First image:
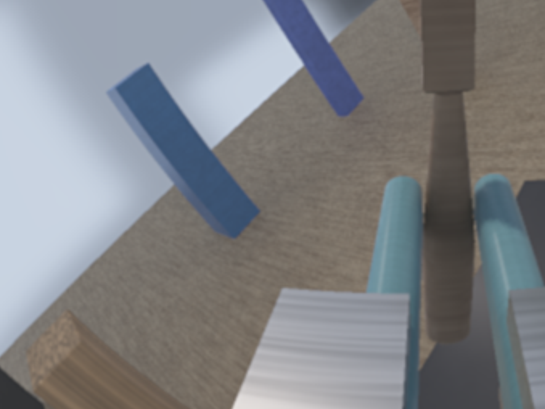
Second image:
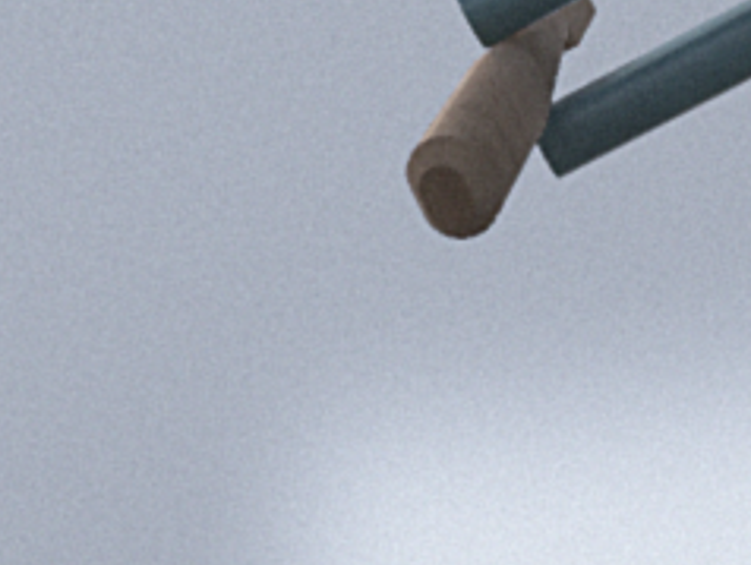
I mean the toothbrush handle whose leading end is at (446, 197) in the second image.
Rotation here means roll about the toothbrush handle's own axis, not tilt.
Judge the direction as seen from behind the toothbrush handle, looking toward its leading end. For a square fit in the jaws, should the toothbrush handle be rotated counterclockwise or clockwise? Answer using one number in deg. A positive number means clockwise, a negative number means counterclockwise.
4
